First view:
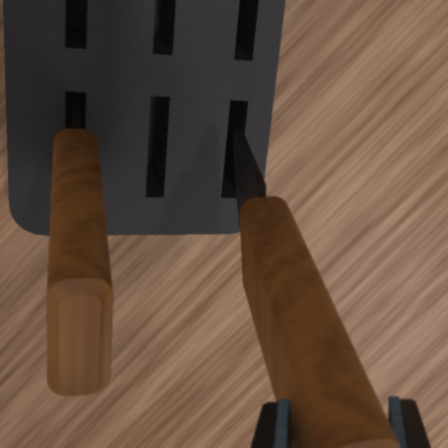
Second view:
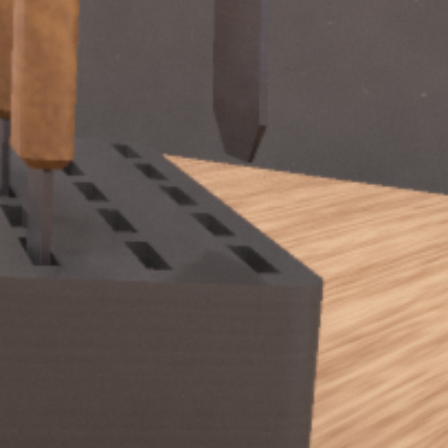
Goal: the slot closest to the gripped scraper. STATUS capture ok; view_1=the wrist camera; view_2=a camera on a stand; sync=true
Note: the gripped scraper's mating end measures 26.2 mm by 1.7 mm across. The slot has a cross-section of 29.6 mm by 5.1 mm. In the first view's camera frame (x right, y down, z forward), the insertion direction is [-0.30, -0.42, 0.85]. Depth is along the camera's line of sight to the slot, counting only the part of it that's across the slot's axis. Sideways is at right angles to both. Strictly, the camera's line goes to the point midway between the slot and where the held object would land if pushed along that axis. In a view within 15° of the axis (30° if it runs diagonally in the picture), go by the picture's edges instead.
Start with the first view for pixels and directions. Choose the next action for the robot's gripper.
Swing the gripped scraper's tail end 3 degrees right, pivoting on its tip. Turn it 8 degrees clockwise, as seen from its tail end. Move the gripped scraper 1.5 mm right and 4.6 mm away from the camera. Then guide it straight in.
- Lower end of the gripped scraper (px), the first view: (235, 165)
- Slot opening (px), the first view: (234, 150)
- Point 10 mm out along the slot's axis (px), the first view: (241, 163)
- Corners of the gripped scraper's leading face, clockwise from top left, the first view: (233, 142), (236, 142), (238, 188), (235, 188)
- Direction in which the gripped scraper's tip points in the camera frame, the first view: [-0.25, -0.43, 0.87]
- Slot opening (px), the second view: (252, 259)
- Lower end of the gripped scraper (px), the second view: (238, 158)
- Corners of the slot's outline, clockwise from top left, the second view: (225, 245), (249, 246), (282, 274), (257, 273)
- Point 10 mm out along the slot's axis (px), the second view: (256, 209)
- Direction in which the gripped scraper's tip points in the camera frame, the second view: [-0.03, 0.94, 0.34]
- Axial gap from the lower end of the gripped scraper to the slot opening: 19.4 mm
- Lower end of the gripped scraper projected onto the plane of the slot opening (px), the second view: (232, 255)
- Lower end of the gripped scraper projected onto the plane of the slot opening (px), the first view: (222, 139)
